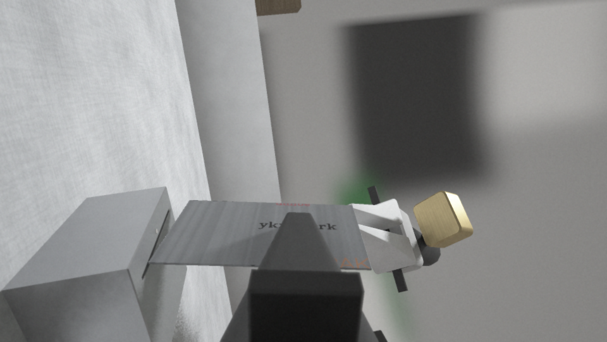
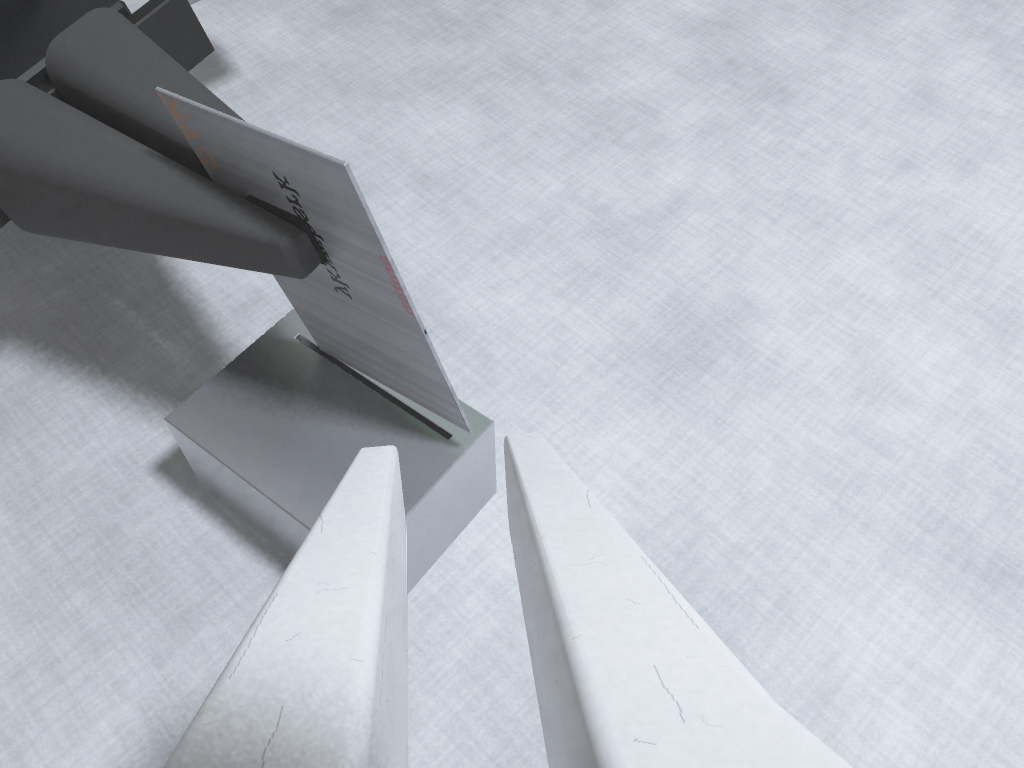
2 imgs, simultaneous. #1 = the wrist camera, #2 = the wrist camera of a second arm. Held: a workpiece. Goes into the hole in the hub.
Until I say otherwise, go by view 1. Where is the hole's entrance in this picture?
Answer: (158, 238)

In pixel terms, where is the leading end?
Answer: (171, 227)

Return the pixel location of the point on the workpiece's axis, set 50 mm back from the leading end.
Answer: (282, 230)

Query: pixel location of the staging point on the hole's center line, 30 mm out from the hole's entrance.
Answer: (228, 227)

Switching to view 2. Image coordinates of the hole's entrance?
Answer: (370, 384)

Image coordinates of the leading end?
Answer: (392, 388)

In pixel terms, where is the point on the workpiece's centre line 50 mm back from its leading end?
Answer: (318, 256)

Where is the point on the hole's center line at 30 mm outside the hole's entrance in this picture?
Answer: (354, 311)

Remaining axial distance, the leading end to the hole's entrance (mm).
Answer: 5 mm

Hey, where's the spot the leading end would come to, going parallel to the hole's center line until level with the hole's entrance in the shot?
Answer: (394, 398)

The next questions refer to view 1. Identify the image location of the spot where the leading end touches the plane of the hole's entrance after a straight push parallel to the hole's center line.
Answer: (161, 228)

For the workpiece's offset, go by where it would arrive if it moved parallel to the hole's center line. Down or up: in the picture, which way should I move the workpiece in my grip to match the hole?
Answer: down

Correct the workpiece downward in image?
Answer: Yes

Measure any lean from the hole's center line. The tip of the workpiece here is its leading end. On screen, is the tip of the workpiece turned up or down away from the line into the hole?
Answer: up

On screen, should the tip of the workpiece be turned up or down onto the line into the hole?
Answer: down

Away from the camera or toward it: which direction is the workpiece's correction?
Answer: Toward the camera.

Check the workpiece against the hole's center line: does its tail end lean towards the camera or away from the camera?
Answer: towards

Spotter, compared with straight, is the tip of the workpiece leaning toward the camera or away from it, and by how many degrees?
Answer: Away from the camera, 5°

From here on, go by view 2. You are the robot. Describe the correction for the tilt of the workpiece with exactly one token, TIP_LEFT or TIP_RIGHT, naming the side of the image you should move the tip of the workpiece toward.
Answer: TIP_LEFT

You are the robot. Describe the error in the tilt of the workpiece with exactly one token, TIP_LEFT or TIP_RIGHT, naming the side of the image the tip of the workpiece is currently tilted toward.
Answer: TIP_RIGHT
